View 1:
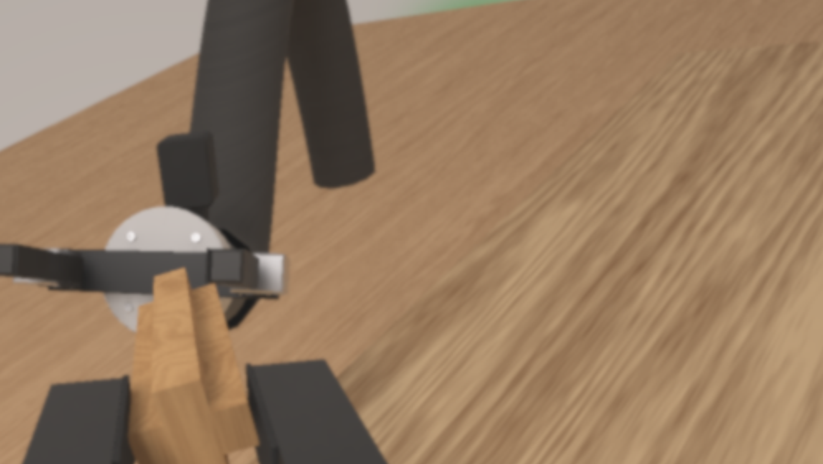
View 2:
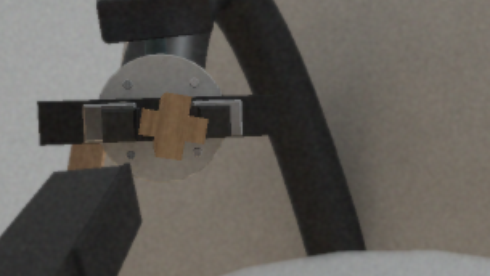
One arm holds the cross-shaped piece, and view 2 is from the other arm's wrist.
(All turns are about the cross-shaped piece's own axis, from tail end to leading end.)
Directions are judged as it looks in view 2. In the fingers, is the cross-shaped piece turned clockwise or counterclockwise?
clockwise
